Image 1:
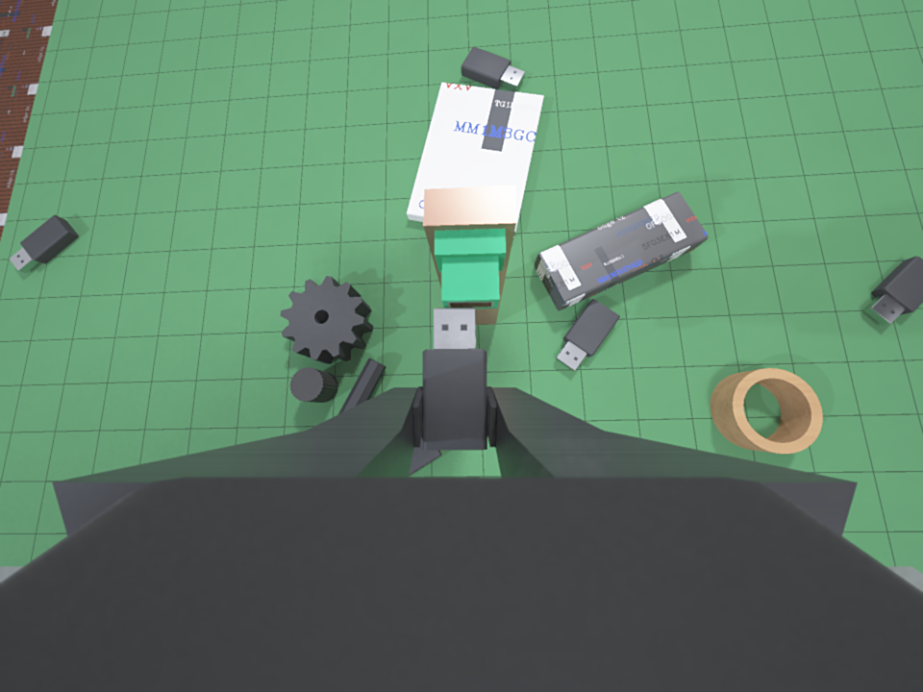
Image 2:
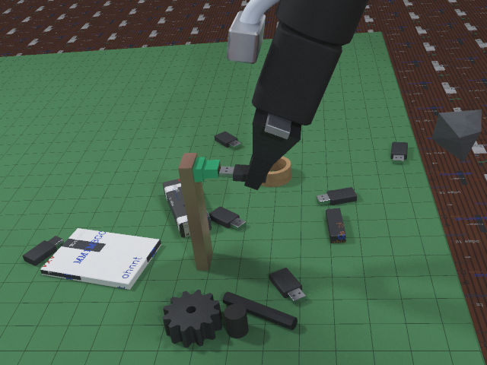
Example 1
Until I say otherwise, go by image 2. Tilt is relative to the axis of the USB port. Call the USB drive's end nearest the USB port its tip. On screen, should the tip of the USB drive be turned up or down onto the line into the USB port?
down

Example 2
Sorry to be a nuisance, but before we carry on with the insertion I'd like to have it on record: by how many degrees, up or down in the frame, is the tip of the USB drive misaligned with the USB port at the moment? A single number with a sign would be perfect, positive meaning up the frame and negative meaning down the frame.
+5°

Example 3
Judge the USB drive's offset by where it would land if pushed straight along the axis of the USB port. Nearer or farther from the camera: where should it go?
farther

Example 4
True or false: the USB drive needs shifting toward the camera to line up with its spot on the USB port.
False

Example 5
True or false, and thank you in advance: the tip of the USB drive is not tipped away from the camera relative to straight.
True

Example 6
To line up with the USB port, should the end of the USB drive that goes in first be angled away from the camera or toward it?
away

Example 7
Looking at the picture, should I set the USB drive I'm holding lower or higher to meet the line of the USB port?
higher

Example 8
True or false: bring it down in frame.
False
